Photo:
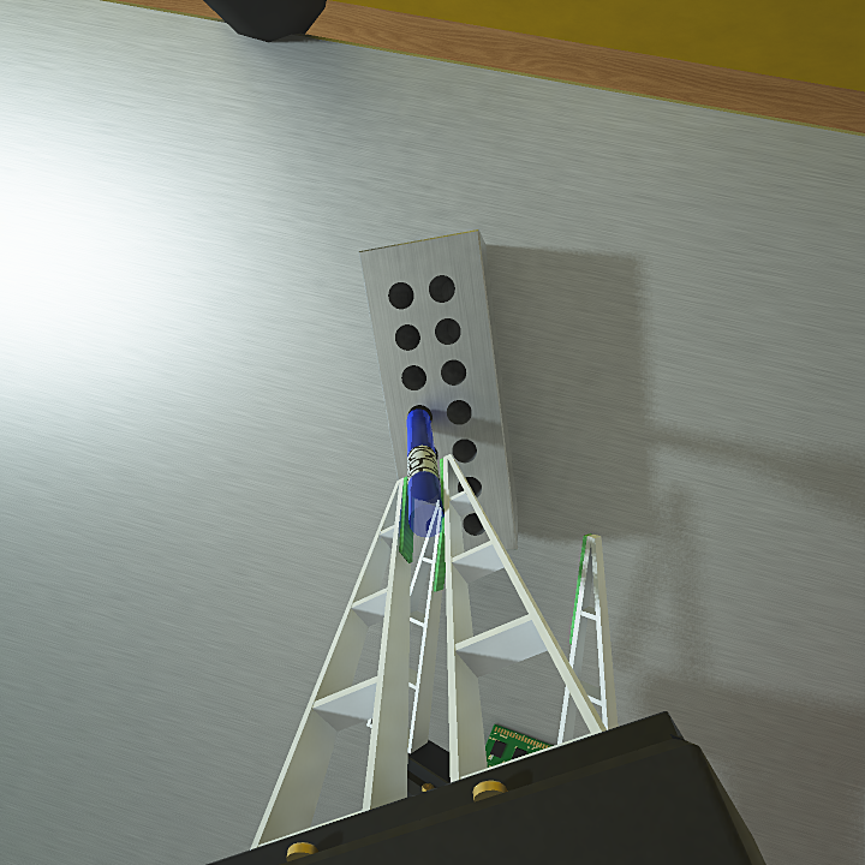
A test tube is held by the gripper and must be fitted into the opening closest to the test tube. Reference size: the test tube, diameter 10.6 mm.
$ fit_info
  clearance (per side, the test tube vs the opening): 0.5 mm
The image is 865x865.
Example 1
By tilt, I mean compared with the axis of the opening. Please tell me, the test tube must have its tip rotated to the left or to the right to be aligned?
To the right.
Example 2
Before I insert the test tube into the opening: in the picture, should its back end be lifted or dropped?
Lifted
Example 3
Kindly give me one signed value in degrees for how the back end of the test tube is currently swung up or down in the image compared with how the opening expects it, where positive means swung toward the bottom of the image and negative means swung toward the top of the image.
+5.6°
